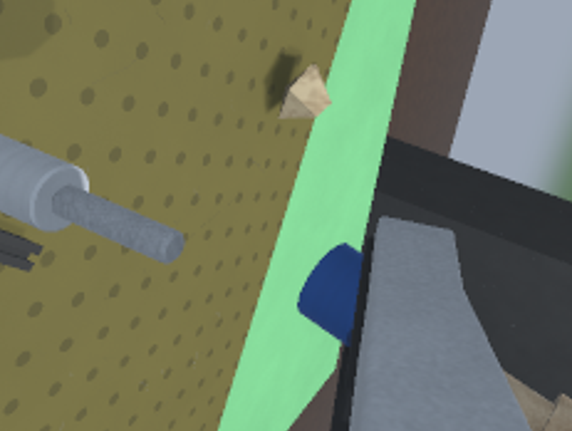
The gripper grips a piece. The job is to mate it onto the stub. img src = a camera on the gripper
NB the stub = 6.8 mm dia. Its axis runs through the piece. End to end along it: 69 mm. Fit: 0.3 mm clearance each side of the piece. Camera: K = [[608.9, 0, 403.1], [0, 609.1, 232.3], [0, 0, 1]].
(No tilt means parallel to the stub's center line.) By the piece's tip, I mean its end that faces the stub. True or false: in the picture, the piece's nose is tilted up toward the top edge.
True

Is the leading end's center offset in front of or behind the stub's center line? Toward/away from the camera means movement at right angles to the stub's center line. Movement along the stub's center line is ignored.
behind

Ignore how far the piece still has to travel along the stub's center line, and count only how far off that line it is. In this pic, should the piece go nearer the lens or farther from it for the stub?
Nearer

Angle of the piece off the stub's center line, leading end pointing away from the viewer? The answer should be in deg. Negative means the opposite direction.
1
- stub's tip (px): (174,248)
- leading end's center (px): (323,278)
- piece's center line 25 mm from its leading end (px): (420,342)
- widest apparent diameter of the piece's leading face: 84 px
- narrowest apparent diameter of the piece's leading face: 27 px
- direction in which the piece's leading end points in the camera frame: [-0.82, -0.51, 0.26]
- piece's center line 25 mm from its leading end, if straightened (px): (430,323)
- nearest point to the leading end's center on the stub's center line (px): (281,295)
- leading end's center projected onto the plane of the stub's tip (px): (229,238)
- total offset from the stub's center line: 0.0196 m
